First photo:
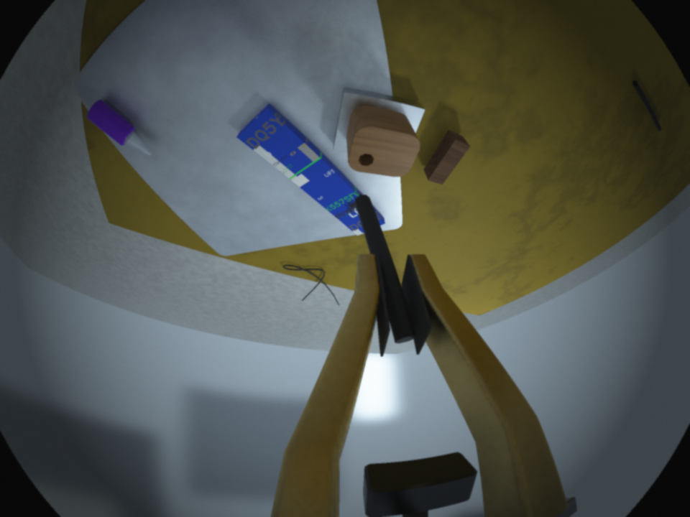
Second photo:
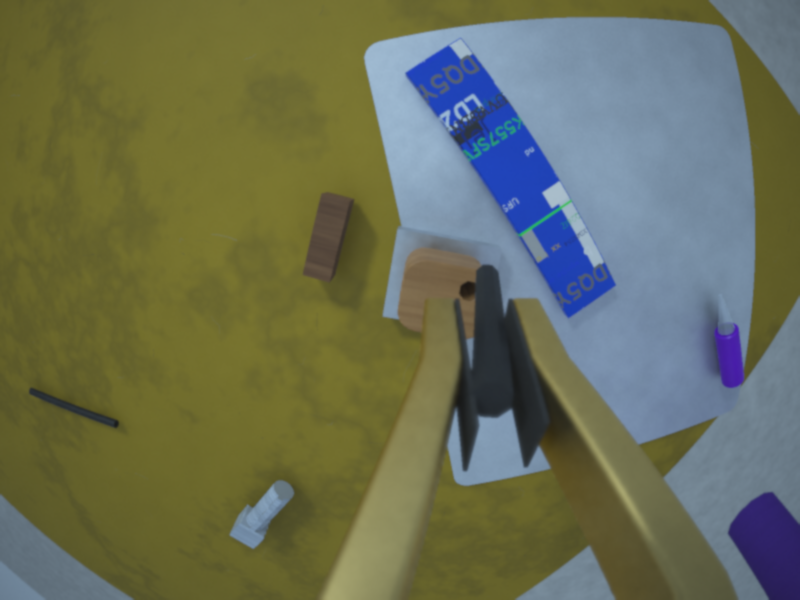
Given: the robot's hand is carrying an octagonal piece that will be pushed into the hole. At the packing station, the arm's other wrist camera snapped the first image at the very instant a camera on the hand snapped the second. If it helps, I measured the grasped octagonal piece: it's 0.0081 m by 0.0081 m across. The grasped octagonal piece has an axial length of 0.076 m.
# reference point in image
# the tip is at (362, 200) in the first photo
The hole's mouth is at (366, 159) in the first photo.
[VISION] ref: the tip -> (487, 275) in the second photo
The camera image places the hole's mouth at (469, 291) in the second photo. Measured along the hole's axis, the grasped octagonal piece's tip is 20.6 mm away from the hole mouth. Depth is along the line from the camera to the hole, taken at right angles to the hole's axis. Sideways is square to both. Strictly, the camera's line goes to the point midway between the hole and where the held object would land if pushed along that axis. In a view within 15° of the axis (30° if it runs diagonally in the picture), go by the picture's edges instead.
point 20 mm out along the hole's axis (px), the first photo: (369, 182)
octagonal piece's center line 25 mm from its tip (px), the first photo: (374, 235)
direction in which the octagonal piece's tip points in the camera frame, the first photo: [-0.17, -0.80, 0.58]
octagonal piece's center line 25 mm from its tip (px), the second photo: (488, 301)
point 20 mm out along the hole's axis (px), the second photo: (476, 306)
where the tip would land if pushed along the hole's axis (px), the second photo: (478, 262)
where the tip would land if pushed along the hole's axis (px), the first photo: (359, 176)
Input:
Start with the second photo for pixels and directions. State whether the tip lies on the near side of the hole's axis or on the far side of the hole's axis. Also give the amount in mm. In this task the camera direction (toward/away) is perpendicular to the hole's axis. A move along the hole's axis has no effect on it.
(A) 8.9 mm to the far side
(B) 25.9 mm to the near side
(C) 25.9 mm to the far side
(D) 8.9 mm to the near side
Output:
D
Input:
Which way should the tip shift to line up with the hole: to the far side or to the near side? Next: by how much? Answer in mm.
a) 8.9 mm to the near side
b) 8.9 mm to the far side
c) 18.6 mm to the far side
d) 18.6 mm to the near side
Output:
b
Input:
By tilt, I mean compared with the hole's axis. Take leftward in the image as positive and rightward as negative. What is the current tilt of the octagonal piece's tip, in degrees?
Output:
-9°
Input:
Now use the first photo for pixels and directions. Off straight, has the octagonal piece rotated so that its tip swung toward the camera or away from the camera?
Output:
Away from the camera
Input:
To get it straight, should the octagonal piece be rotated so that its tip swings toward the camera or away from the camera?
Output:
Toward the camera
